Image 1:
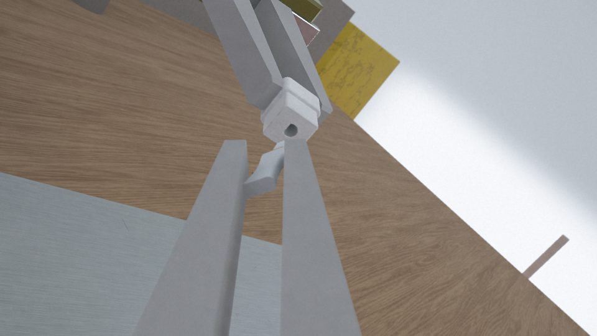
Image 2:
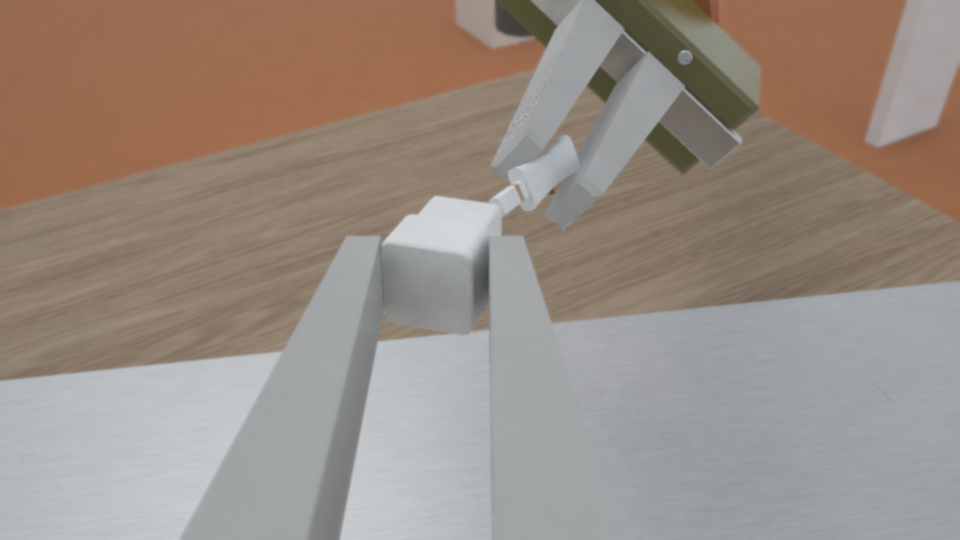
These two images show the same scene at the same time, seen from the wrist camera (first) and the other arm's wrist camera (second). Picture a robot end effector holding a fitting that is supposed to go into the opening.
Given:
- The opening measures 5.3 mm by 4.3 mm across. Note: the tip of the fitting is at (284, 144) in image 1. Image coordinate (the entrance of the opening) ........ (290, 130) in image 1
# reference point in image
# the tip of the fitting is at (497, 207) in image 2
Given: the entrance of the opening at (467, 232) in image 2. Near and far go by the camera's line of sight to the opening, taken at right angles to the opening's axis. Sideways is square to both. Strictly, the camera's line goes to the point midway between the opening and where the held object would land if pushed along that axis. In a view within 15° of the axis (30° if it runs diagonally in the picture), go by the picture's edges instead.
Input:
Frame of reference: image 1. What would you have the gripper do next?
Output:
Swing the fitting's rear end 11.4 degrees right and 8.8 degrees to the far side, pivoting on its tip. Twist it 27.4 degrees counterclockwise, as seen from its rear end. Shift the fitting 2.1 mm right and 1.5 mm to the far side. Then slide it straight in.
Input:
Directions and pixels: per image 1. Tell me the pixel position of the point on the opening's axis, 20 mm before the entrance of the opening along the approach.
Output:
(290, 158)
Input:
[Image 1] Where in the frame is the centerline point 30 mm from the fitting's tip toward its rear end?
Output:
(262, 179)
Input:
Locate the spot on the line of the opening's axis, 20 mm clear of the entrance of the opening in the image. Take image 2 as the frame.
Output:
(495, 193)
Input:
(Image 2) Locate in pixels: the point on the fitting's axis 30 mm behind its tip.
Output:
(559, 162)
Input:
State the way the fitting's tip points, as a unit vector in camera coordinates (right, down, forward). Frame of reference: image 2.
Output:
[-0.53, 0.43, -0.73]
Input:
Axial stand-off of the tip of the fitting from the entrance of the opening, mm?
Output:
13.2 mm
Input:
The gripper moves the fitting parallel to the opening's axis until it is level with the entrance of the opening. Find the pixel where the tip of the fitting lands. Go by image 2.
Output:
(479, 234)
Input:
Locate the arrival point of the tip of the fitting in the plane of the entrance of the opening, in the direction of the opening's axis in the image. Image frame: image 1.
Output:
(284, 126)
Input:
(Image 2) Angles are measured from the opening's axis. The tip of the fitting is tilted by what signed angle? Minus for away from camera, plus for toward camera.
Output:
-7.5°
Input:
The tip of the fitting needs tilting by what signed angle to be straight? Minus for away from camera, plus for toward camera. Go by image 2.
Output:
+7.5°
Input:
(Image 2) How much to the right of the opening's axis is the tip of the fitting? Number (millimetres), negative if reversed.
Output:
2.3
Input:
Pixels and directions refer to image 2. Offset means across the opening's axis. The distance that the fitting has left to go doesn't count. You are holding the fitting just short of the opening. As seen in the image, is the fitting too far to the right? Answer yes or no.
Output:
Yes
